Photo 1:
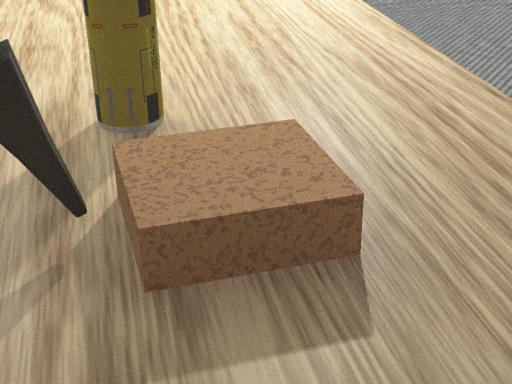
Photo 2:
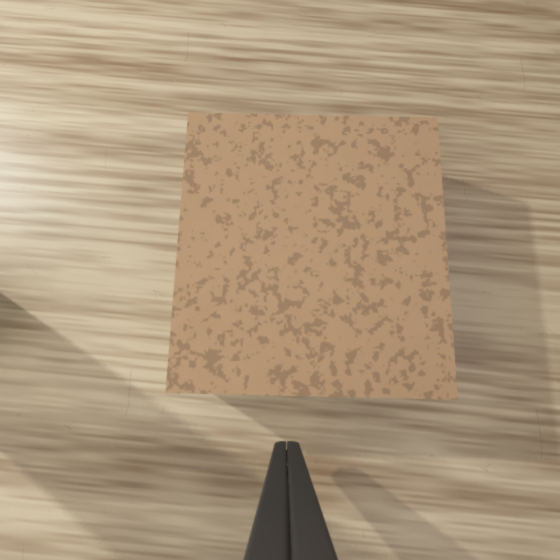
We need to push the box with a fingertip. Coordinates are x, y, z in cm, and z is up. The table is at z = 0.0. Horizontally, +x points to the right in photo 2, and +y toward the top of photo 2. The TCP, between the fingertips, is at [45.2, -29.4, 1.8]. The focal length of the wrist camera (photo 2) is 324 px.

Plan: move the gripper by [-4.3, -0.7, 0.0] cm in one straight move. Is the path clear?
Yes.
